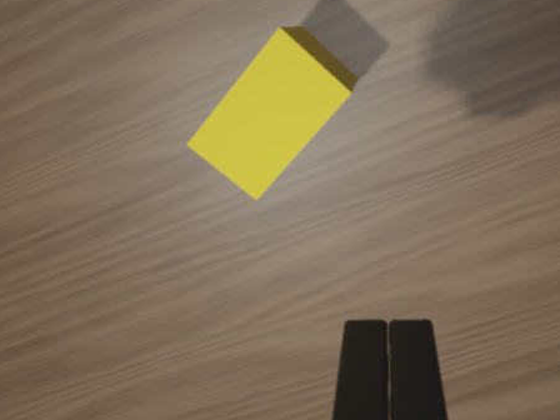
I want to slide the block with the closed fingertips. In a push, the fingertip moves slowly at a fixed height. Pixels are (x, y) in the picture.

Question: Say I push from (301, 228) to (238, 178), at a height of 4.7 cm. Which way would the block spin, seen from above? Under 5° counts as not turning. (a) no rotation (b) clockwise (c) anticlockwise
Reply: b
